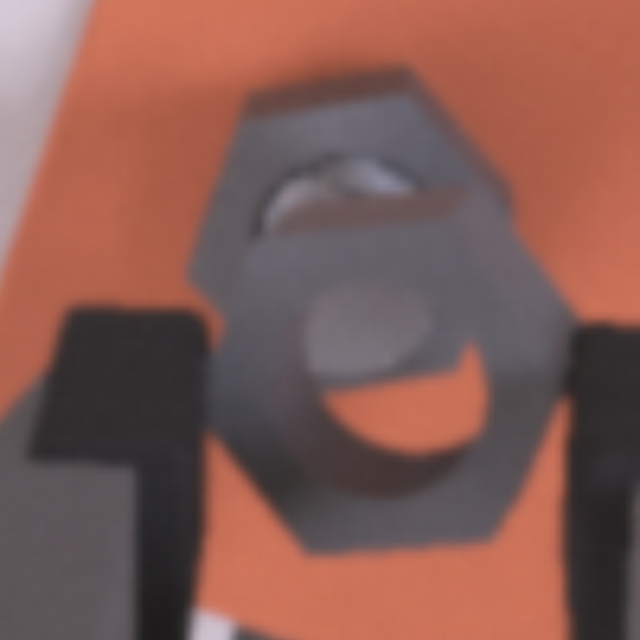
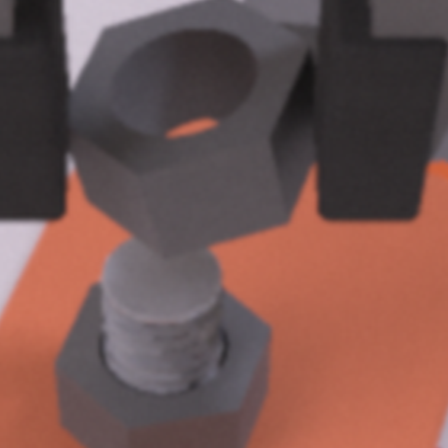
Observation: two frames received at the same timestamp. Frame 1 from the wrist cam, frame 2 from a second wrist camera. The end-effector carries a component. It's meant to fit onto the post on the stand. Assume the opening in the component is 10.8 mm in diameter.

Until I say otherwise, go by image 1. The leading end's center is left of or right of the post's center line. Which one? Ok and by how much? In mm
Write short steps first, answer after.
Leading end at (411, 347), post at (346, 288)
Gap along the axis ≈ 11.0 mm
Pushed straight on, it lands at (412, 290)
Its miss has a component of 66.7 px right
Scale that way ≈ 18.95 px/mm
Offset = 66.7 / 18.95 = 3.5 mm
Answer: Right, 3.5 mm
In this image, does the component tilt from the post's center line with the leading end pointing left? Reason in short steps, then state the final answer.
Leading end at (411, 347)
10 mm back along its center line: (368, 400)
If it were straight, that would be at (410, 404)
The difference has a component of 42.2 px left
At about 21.09 px/mm, that's 42.2 / 21.09 = 2.0 mm
Its rear end leans asin(2.0 / 10) = 12° that way, so its leading end points right
Answer: No
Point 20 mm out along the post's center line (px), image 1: (336, 396)
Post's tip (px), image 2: (161, 273)
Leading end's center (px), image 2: (206, 169)
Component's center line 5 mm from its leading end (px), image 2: (193, 118)
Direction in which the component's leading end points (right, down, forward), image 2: [0.20, 0.51, 0.84]
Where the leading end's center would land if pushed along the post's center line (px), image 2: (206, 273)
